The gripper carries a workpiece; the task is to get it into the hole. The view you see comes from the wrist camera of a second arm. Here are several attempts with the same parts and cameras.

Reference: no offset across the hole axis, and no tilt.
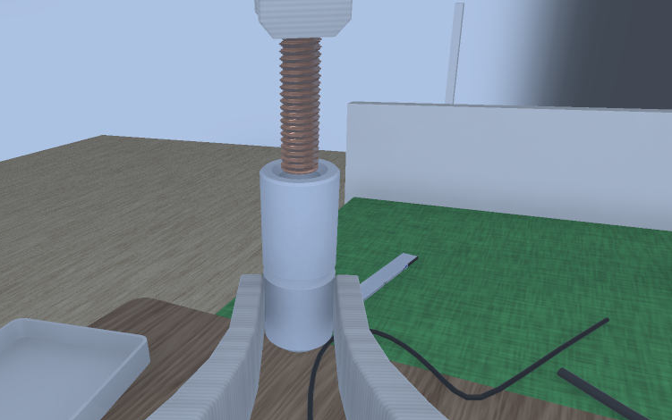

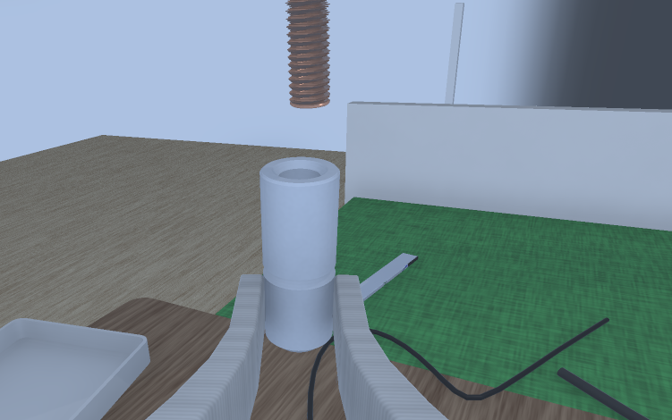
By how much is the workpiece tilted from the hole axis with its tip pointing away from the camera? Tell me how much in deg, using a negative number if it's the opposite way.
0
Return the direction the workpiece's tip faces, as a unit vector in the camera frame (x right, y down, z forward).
[0.07, 0.85, 0.51]

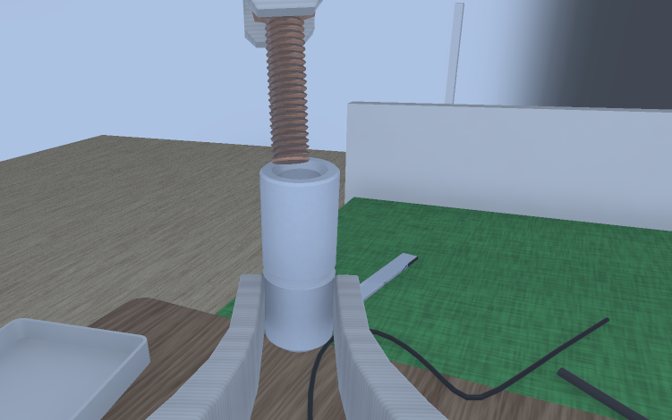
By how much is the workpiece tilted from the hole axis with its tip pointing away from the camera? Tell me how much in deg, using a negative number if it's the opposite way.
-26
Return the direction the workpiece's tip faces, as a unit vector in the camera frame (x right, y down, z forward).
[0.05, 1.00, 0.08]

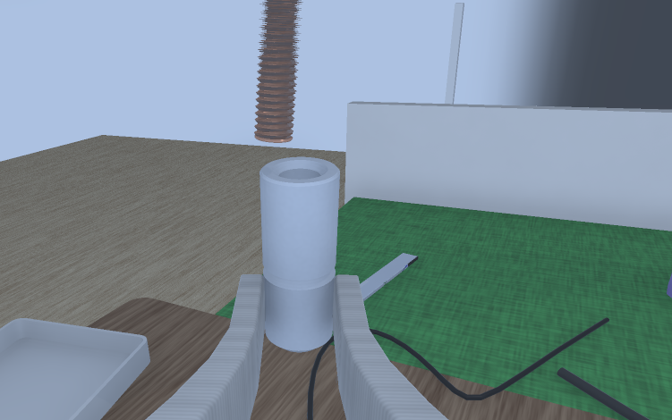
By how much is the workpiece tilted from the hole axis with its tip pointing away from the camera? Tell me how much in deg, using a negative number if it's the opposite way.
-5
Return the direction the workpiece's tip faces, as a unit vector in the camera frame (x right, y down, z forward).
[-0.05, 0.90, 0.44]

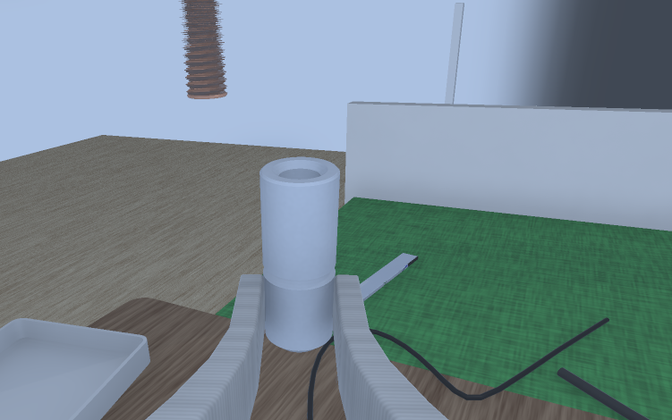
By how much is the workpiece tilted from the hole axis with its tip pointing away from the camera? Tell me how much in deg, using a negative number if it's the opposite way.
-4
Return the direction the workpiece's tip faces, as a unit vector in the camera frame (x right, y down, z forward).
[0.03, 0.89, 0.45]
